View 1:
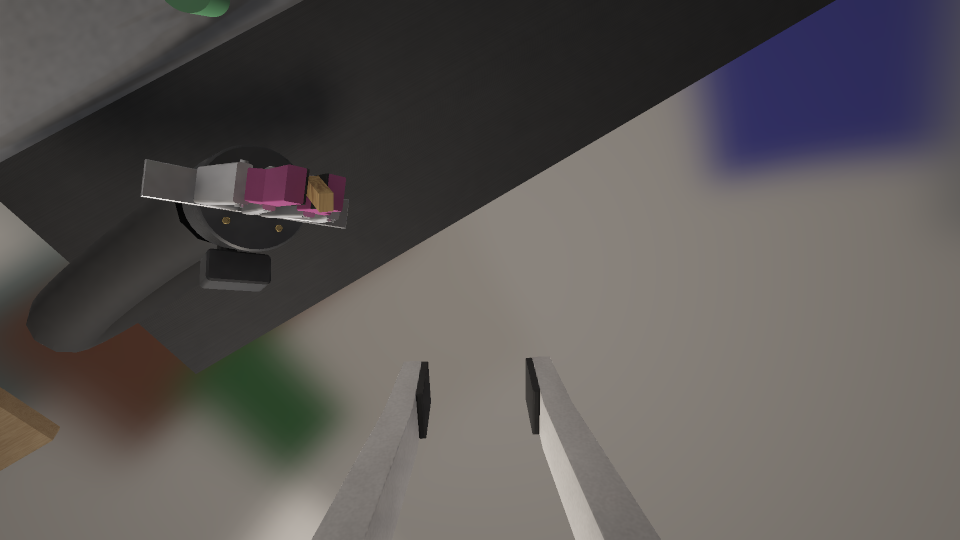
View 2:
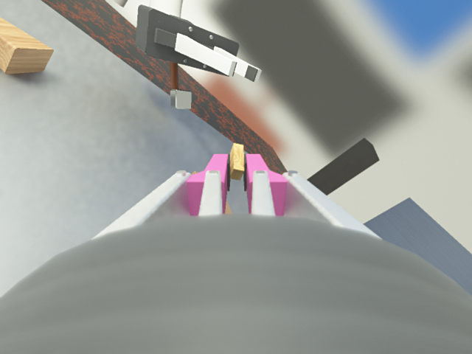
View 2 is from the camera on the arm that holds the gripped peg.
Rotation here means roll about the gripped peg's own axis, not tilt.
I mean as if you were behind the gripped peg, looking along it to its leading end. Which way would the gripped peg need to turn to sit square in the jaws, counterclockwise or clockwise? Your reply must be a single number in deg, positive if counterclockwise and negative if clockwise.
16.2
